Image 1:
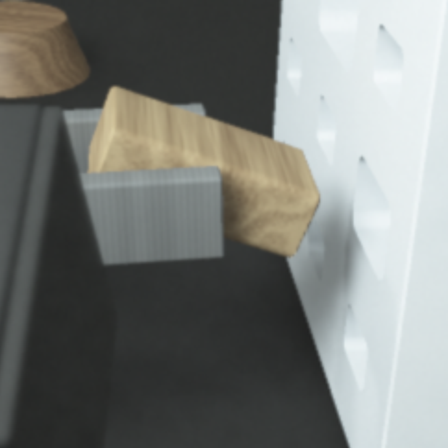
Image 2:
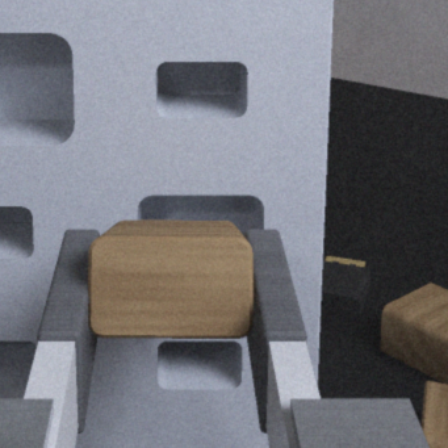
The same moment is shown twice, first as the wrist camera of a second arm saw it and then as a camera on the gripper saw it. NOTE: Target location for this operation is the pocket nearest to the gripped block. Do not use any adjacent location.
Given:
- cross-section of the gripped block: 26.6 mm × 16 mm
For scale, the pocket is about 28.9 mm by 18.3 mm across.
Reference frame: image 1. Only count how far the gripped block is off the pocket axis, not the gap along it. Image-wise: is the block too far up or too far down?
Too far up
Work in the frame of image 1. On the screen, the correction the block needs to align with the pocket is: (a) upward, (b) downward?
(b) downward
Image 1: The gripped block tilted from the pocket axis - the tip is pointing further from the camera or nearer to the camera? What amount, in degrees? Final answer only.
8° further
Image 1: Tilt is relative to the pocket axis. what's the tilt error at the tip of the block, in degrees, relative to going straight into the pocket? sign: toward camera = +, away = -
-8°
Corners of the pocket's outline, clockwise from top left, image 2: (137, 195), (264, 195), (262, 269), (138, 269)
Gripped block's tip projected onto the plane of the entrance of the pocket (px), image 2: (174, 230)
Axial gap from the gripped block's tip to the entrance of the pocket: 14.8 mm
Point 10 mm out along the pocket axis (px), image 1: (324, 216)
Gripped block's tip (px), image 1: (298, 202)
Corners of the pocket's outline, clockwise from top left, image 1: (359, 150), (392, 208), (382, 287), (351, 223)
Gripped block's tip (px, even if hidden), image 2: (174, 258)
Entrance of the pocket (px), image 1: (370, 216)
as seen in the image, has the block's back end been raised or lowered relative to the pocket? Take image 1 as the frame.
it's been raised.
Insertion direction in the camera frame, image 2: [0.00, -0.22, 0.98]
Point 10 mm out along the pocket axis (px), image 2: (202, 251)
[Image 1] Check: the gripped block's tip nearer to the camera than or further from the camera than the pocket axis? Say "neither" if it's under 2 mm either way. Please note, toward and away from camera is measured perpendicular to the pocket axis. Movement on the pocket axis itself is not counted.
Further
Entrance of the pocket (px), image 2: (200, 232)
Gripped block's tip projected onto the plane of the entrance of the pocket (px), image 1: (364, 201)
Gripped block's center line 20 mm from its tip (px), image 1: (212, 174)
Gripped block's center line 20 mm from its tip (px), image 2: (173, 269)
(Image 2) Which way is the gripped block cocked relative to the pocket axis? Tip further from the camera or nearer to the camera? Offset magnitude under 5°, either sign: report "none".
Further
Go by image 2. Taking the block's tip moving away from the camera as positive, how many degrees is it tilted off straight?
19°
